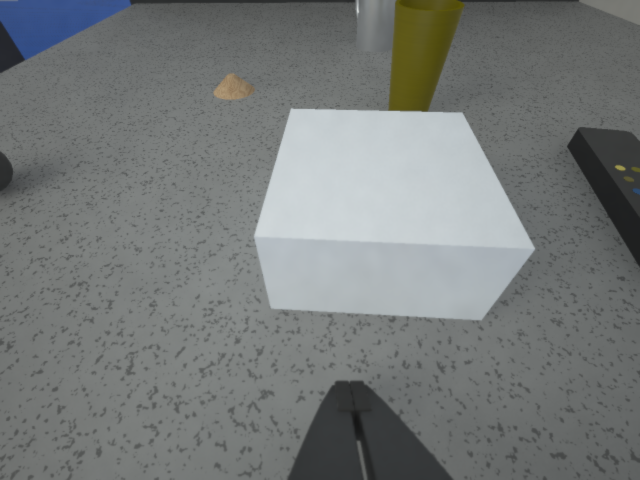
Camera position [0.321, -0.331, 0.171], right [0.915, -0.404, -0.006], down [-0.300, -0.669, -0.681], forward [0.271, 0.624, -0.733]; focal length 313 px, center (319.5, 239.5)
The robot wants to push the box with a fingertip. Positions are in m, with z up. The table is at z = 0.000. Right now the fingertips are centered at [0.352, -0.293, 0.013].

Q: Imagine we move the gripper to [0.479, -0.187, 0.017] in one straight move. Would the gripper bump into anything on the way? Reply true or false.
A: true
